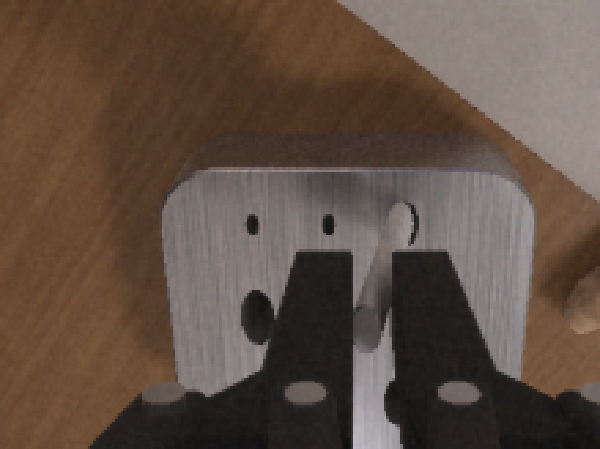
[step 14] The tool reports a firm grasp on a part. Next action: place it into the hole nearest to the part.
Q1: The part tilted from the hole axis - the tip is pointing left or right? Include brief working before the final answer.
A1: Tip at (400, 222)
30 mm back along its center line: (376, 296)
If it were straight, that would be at (409, 291)
The difference has a component of 33.4 px left
At about 6.2 px/mm, that's 33.4 / 6.2 = 5.4 mm
Its rear end leans asin(5.4 / 30) = 10° that way, so its tip points right
So: right
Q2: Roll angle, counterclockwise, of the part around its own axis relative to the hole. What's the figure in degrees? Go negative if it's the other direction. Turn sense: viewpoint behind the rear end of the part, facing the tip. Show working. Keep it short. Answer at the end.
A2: Across its tip, its midline runs from (388, 221) to (413, 223)
Matched to the hole, that would run from (388, 221) to (413, 223)
So it's rolled about 0°
So: 0
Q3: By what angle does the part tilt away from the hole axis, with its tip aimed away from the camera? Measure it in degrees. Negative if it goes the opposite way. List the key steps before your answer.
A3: Tip at (400, 222)
30 mm back along its center line: (376, 296)
If it were straight, that would be at (409, 291)
The difference has a component of 2.3 px away from the camera
At about 5.52 px/mm, that's 2.3 / 5.52 = 0.4 mm
Its rear end leans asin(0.4 / 30) = 1° that way, so its tip points towards the camera
So: -1
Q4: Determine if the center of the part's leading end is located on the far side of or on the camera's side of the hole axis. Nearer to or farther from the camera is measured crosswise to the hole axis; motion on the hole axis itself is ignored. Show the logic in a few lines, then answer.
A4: Tip at (400, 222), hole at (405, 225)
Gap along the axis ≈ 0.6 mm
Pushed straight in, it lands at (400, 221)
Its miss has a component of 4.4 px towards the camera
Scale that way ≈ 4.78 px/mm
Offset = 4.4 / 4.78 = 0.9 mm
So: camera's side
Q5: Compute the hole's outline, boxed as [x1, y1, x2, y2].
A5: [392, 203, 418, 246]
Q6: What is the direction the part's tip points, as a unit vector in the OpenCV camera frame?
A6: [0.18, -0.47, 0.86]
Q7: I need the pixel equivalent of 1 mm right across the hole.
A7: 5.2
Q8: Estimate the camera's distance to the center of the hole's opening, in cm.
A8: 16.1 cm
